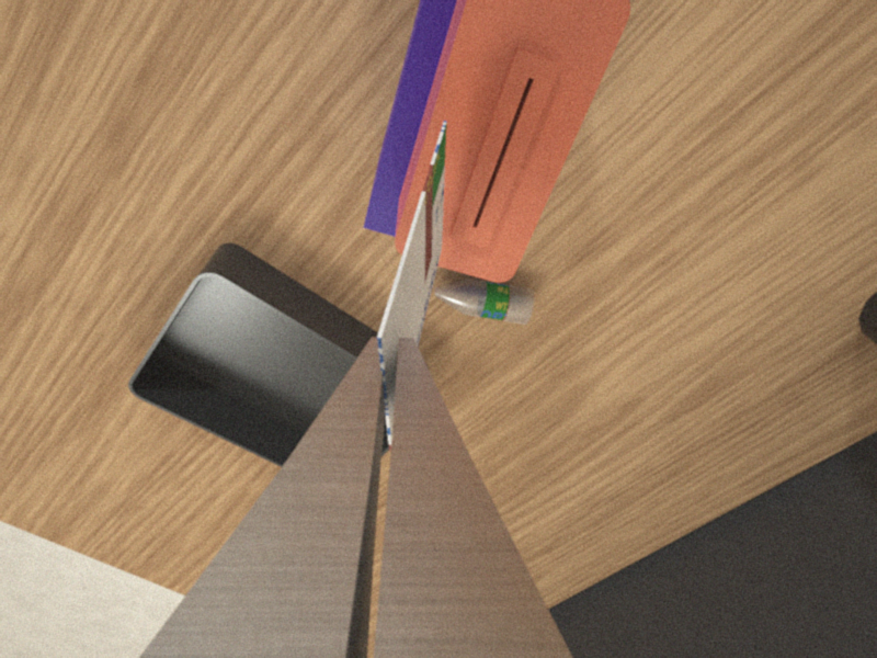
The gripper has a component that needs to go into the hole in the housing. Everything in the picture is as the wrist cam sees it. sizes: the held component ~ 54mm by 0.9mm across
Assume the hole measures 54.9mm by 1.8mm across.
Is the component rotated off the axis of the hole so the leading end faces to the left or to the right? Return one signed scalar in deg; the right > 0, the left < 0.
15

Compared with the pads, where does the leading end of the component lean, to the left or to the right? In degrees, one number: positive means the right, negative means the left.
10

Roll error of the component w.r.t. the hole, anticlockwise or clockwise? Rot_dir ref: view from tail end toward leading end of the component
Anticlockwise

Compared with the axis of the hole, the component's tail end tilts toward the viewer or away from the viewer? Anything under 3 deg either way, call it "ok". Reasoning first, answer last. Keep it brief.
Leading end at [442, 191]
50 mm back along its center line: [414, 297]
If it were straight, that would be at [448, 255]
The difference has a component of 38.4 px away from the viewer
At about 3.17 px/mm, that's 38.4 / 3.17 = 12.1 mm
Its tail end leans asin(12.1 / 50) = 14° that way, so its leading end points toward the viewer
=> Away

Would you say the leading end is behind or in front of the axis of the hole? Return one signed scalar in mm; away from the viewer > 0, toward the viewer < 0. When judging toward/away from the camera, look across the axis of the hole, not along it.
2.8

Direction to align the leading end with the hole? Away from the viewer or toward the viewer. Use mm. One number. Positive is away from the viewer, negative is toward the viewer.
-2.8

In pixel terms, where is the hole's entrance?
[500, 158]

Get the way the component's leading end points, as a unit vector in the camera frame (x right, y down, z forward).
[0.17, -0.77, 0.61]

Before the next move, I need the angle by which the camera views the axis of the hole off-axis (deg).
18 deg

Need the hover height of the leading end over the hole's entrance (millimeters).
9.8 mm

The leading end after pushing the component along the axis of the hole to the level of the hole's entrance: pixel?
[442, 182]
